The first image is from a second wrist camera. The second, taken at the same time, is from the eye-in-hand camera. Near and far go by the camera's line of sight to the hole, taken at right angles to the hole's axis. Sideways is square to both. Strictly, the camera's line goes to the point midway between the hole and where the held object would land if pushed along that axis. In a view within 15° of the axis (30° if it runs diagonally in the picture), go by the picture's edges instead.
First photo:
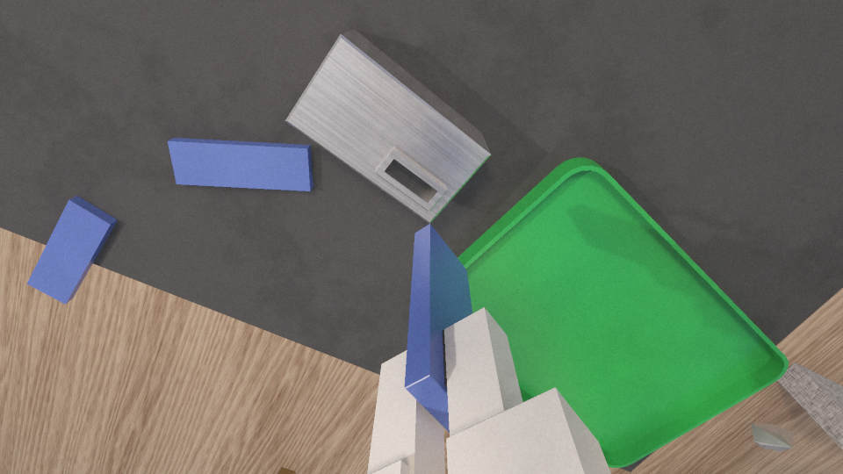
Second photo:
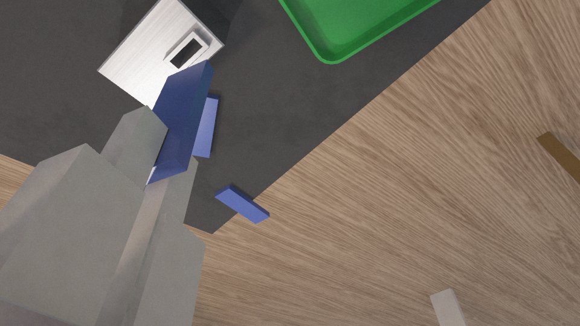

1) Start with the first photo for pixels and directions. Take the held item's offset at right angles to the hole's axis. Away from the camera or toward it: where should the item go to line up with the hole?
Toward it

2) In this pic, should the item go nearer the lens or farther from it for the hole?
Nearer

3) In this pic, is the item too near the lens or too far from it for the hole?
Too far

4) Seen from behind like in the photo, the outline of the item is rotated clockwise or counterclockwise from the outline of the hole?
clockwise

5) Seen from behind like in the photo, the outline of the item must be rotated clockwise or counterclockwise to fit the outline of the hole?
counterclockwise

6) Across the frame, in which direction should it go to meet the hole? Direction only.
left

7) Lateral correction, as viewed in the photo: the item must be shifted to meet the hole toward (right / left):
Left

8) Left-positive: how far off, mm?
-12.1 mm
